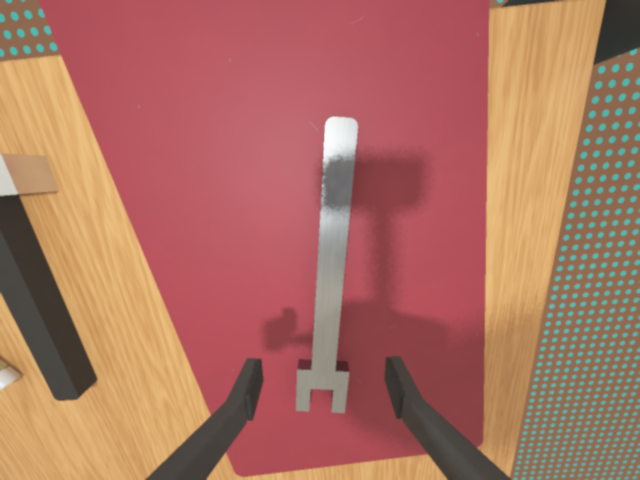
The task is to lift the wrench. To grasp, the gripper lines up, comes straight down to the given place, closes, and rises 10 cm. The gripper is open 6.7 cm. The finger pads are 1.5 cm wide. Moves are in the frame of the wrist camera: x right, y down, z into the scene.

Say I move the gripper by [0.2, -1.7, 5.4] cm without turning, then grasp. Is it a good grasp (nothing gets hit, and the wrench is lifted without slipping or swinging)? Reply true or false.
false
